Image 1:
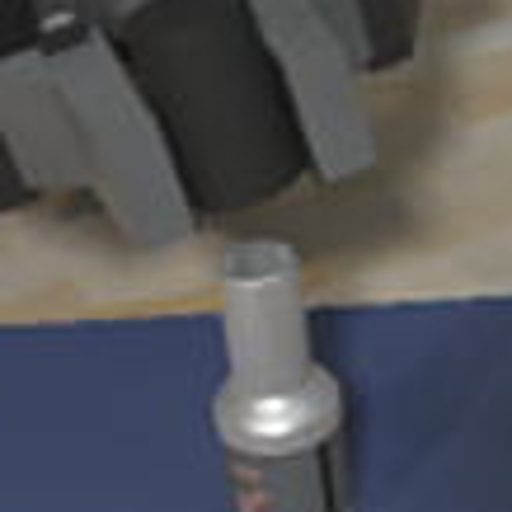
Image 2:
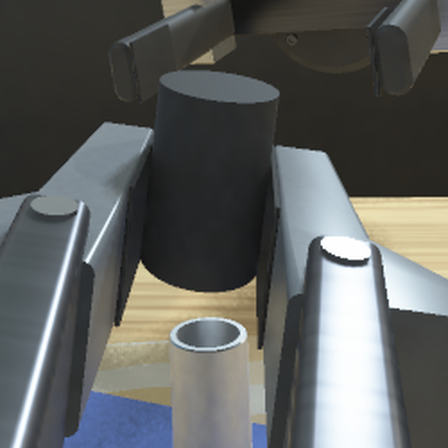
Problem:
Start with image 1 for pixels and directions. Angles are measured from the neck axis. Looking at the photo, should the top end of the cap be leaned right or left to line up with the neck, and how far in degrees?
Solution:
Right, 11°
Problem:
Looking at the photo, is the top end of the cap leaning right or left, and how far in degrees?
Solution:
Left, 11°
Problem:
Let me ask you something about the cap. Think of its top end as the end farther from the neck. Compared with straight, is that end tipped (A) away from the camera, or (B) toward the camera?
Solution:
A
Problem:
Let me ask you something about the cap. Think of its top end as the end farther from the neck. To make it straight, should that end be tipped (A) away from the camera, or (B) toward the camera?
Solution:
B
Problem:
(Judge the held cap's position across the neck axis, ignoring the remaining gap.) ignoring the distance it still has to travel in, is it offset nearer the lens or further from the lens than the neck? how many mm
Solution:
further from the lens, 2.4 mm
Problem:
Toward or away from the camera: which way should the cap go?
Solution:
Toward the camera
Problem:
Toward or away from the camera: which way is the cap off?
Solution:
Away from the camera
